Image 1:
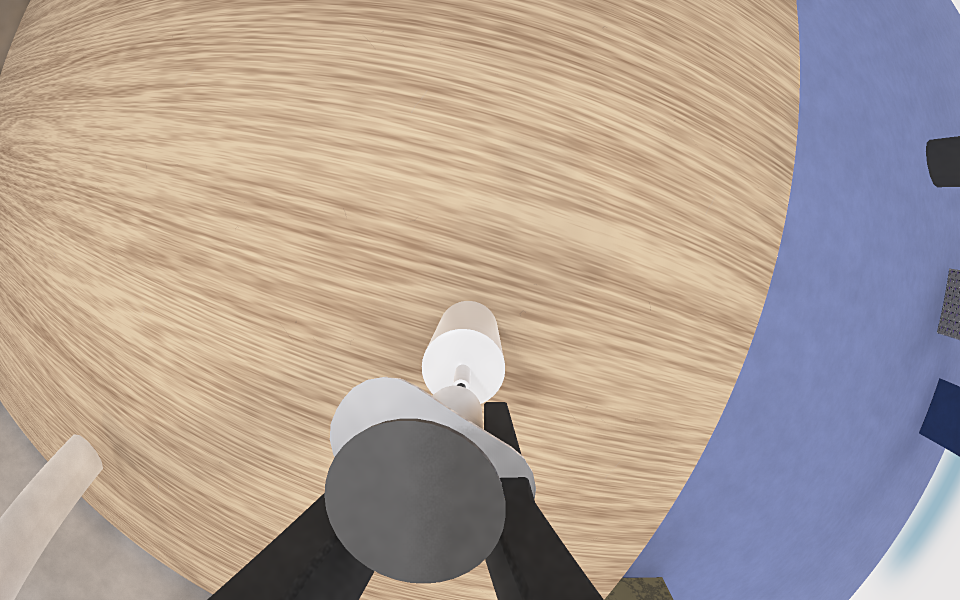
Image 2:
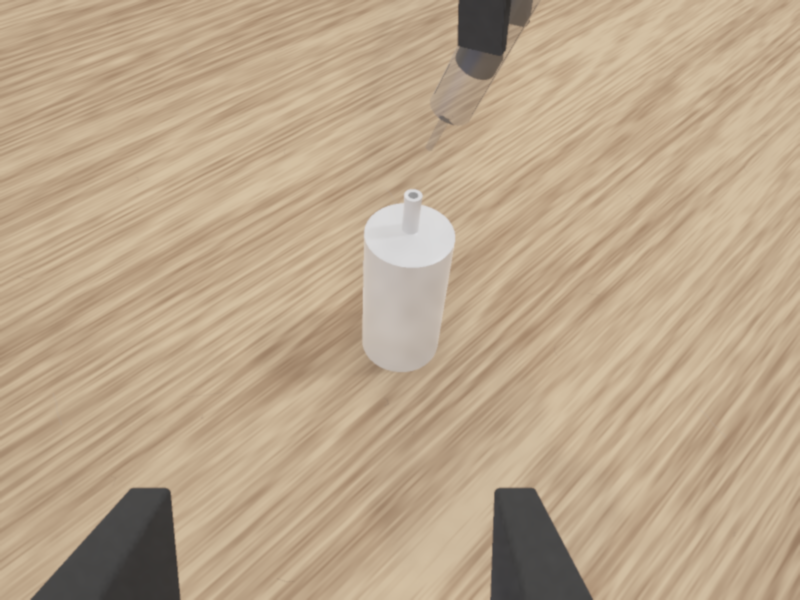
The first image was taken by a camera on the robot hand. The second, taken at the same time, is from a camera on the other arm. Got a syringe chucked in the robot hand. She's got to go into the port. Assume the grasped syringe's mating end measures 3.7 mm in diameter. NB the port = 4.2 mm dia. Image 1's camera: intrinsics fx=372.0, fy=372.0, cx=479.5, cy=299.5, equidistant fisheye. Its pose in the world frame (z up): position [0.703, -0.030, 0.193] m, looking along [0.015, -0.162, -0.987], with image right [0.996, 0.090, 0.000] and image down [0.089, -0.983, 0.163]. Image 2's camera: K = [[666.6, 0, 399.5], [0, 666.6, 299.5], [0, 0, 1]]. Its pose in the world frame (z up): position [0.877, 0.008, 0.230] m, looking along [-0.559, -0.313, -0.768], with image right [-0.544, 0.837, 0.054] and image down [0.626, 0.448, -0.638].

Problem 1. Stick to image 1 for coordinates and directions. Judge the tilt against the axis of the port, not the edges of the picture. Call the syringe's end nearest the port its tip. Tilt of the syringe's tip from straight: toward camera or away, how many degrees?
Away, 18°

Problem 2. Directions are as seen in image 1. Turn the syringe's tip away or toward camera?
toward

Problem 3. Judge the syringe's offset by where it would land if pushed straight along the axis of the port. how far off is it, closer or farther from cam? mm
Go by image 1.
closer, 4.8 mm

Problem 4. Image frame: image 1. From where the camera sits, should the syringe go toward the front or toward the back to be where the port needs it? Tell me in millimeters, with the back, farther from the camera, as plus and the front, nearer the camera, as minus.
+4.8 mm
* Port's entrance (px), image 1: (461, 387)
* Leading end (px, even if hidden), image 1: (458, 403)
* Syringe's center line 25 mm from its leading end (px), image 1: (453, 414)
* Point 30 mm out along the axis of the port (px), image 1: (456, 422)
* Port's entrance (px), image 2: (413, 195)
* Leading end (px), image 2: (429, 148)
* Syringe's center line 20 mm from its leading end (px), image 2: (450, 109)
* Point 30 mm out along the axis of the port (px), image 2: (419, 132)
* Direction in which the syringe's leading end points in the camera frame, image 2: [-0.33, 0.48, 0.81]
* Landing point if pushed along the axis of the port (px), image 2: (423, 200)
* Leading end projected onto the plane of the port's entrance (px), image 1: (461, 376)

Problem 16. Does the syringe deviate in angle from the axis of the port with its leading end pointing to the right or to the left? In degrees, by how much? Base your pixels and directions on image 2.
17° left
